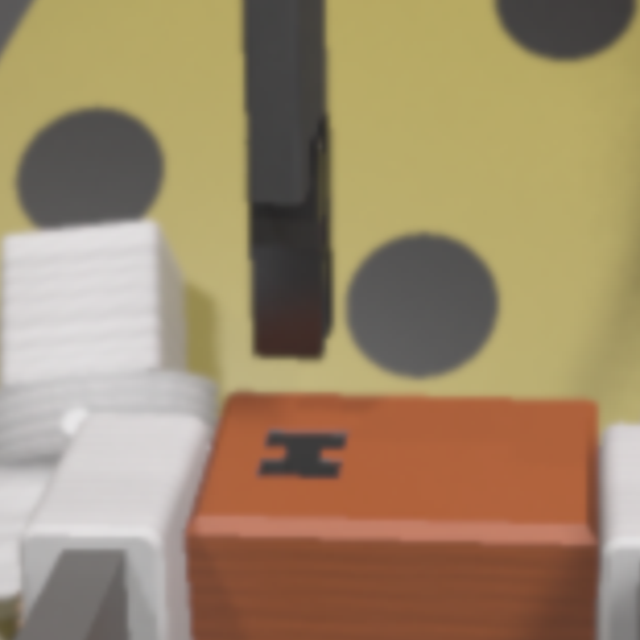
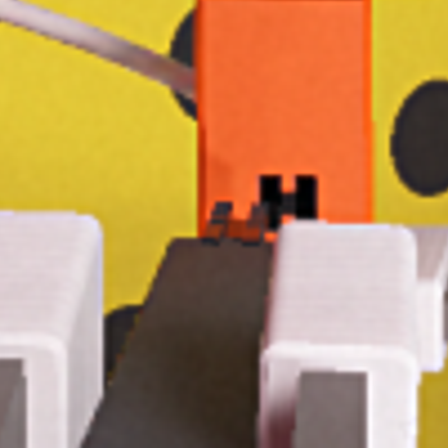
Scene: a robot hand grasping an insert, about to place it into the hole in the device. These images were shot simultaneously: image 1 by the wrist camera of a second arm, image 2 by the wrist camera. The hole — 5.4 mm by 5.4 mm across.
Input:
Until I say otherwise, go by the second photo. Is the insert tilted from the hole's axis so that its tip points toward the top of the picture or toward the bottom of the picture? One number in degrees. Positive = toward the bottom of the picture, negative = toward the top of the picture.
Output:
0.8

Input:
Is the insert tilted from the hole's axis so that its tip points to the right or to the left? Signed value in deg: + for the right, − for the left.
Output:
1.3

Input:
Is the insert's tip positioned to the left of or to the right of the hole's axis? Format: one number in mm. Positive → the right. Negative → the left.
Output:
-4

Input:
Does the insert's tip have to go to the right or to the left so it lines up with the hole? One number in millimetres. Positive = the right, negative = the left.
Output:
4

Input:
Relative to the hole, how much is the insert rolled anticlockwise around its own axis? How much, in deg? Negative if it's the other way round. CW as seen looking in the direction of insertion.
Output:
-2.3

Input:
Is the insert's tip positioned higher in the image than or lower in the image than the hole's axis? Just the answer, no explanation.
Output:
Lower
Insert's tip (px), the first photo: (294, 342)
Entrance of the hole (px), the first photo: (303, 454)
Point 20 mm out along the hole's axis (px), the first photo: (291, 196)
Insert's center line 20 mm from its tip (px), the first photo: (287, 78)
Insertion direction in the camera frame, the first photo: [-0.01, 0.91, 0.41]
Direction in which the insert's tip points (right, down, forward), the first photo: [-0.02, 0.92, 0.39]
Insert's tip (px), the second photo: (241, 228)
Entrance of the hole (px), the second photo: (287, 203)
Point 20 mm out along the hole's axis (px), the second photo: (283, 250)
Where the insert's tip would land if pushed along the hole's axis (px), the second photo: (243, 213)
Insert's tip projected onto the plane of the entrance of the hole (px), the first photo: (297, 419)
